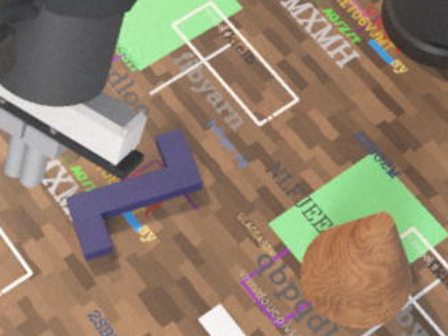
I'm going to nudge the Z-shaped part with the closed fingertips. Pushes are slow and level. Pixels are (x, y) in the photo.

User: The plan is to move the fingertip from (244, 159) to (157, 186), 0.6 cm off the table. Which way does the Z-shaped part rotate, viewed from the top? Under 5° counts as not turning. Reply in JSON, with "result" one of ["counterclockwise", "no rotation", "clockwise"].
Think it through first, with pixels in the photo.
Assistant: In the photo, it goes mostly left.
The center of mass is at (134, 193).
The push's line passes through the center of mass.
Pushing left, through the center of mass, slides it with almost no turn.
Answer: {"result": "no rotation"}
